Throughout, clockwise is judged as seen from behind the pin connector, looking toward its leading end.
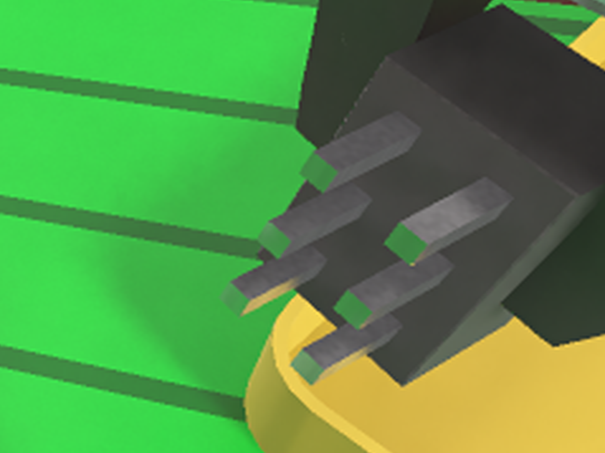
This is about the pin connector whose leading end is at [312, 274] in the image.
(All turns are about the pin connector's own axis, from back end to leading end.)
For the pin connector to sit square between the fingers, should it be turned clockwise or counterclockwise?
Counterclockwise
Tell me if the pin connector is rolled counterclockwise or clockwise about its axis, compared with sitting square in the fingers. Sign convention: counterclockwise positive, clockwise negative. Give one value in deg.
-1.7
